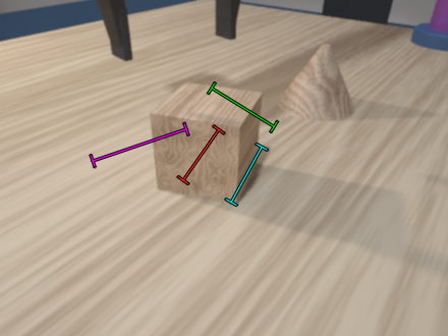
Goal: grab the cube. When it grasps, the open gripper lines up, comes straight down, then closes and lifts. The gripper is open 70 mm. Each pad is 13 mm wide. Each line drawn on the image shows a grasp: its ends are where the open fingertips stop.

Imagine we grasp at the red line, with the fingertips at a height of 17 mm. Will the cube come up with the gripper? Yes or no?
Yes
